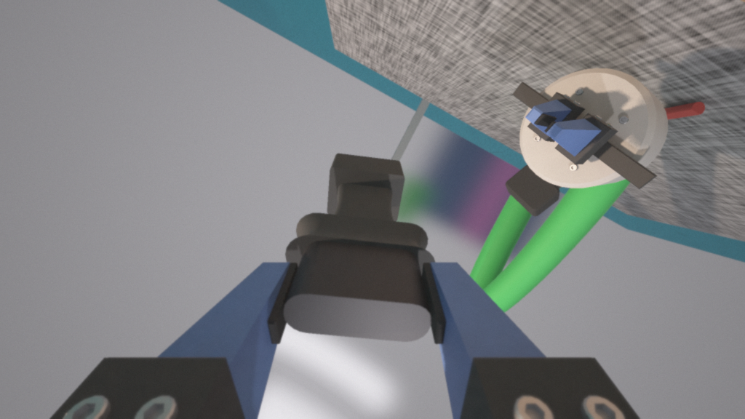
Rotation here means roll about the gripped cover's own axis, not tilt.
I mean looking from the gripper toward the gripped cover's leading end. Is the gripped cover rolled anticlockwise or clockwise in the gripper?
clockwise
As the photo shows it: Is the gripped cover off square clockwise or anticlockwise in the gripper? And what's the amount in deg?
clockwise, 7 degrees
